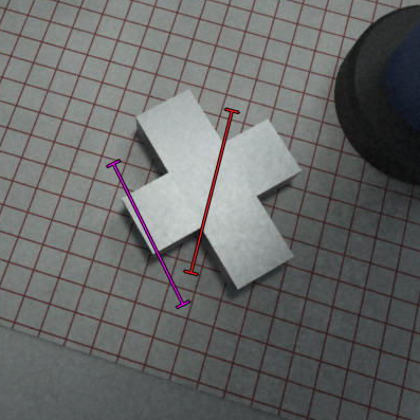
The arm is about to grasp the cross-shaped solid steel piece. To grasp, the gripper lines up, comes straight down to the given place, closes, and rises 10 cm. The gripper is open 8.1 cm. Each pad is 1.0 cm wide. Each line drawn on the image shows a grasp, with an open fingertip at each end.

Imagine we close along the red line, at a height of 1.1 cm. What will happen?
It's held firmly, and lifts cleanly.
